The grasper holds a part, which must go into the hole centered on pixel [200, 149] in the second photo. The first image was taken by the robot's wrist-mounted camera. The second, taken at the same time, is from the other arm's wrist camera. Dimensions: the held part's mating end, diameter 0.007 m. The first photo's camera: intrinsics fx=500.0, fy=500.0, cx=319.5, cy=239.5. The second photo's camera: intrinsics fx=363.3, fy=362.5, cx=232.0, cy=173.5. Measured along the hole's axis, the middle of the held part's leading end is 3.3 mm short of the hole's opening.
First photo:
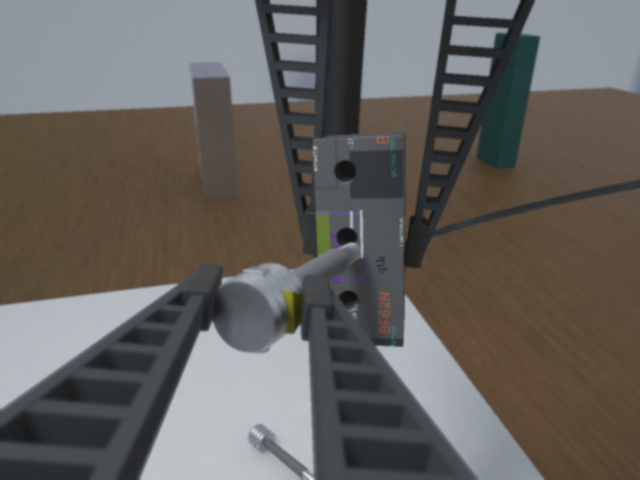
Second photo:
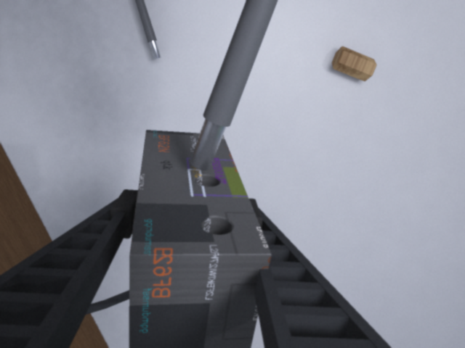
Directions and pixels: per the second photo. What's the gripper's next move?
Tilt the part's rear end 14 deg to the left, pivoting on its tip. Shift the part 20.7 mm away from the viewer. Then push it straight in.
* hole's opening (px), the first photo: [348, 300]
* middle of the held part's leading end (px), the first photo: [352, 251]
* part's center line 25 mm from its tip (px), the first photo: [326, 267]
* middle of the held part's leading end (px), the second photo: [199, 164]
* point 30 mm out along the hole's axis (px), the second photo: [208, 69]
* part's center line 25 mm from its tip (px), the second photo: [226, 93]
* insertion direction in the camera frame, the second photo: [-0.13, 0.89, 0.43]
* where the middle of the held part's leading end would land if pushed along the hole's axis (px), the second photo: [198, 173]
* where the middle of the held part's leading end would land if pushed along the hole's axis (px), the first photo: [353, 249]

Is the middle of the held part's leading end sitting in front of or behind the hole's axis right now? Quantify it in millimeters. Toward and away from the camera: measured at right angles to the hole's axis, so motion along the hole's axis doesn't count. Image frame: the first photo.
20.0 mm in front

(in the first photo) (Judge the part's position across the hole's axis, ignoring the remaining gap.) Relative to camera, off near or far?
Near

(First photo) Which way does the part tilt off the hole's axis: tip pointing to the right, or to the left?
right

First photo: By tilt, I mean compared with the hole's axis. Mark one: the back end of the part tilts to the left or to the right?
left
